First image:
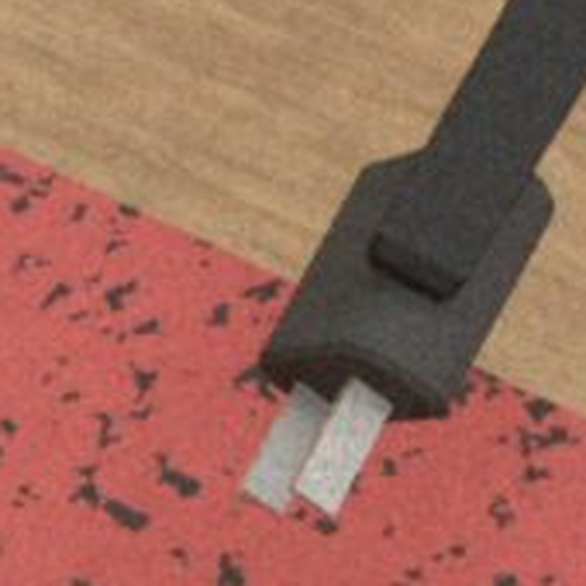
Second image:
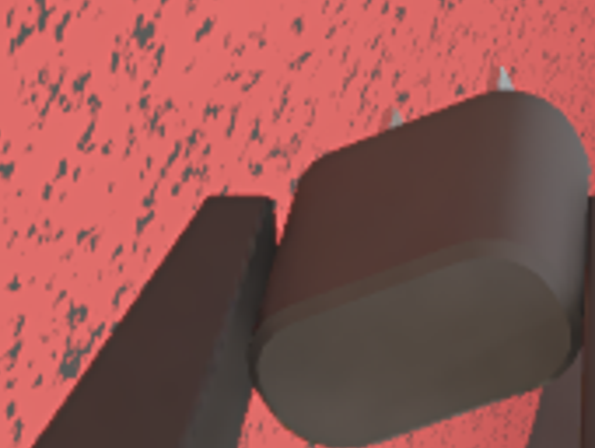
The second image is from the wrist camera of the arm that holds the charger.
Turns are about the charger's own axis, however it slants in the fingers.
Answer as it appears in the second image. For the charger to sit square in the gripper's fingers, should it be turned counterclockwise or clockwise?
clockwise
